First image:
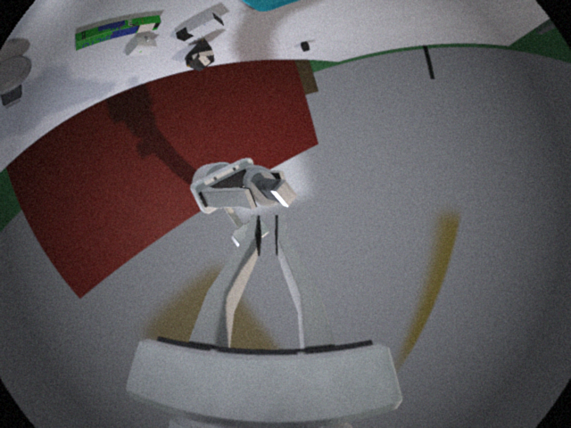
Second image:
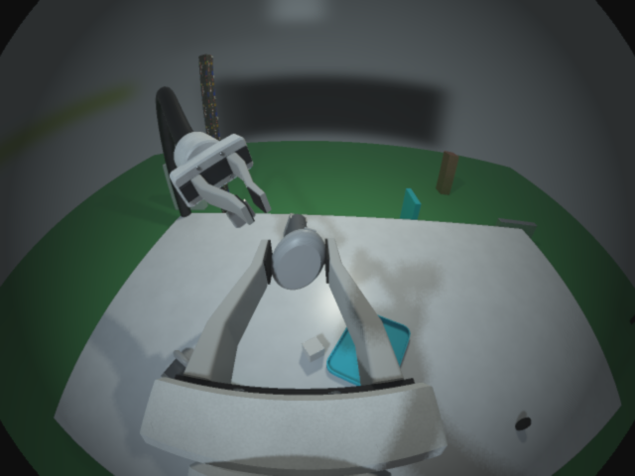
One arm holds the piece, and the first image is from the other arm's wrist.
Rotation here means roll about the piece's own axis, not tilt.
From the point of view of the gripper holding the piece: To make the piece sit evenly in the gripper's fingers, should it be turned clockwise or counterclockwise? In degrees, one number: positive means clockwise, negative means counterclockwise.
-21
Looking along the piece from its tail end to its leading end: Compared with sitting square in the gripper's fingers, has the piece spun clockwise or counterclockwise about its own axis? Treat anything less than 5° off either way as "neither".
Clockwise
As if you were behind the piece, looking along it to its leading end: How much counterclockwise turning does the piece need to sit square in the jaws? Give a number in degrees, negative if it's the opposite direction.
21
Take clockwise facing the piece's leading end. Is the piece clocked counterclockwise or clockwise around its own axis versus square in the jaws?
Counterclockwise
